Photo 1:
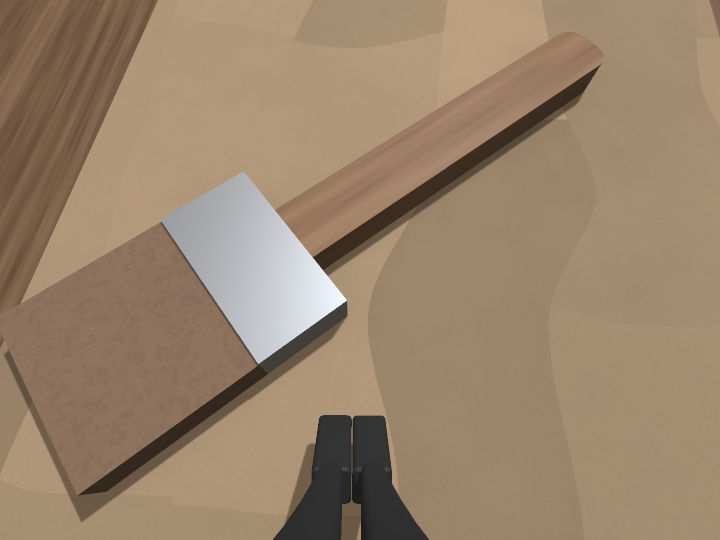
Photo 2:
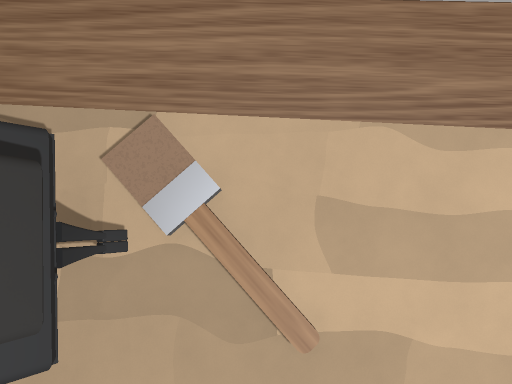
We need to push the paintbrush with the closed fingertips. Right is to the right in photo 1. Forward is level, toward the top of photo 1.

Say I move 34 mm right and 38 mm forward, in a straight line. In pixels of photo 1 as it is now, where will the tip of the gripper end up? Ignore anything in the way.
(480, 279)

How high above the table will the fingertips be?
9 mm

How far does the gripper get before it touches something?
All the way

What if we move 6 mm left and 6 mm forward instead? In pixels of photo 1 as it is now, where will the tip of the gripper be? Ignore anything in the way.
(327, 401)

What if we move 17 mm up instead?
(352, 424)

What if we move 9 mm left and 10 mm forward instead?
(316, 385)
